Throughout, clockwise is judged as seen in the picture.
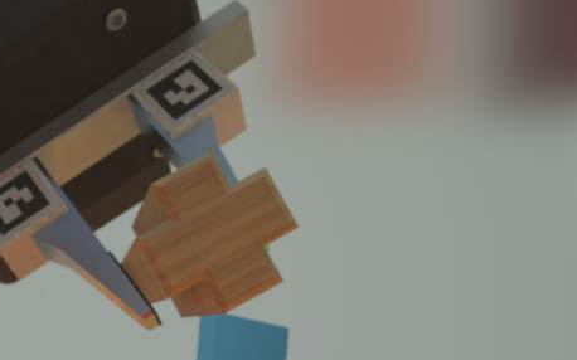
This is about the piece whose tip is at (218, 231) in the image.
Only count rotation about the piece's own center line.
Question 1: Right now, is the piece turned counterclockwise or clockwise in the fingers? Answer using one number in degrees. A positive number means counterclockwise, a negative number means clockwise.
-5
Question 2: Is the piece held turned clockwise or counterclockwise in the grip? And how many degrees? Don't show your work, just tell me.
Clockwise, 5 degrees
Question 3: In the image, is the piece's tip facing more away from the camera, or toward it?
Toward
